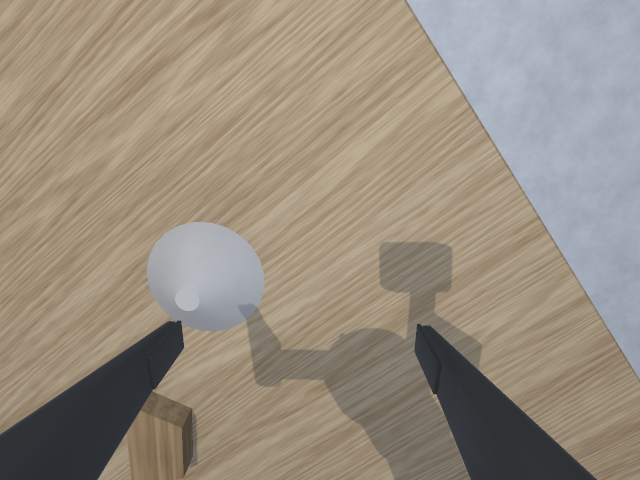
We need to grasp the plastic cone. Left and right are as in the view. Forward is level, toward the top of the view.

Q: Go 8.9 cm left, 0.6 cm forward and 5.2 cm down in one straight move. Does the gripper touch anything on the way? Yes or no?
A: No
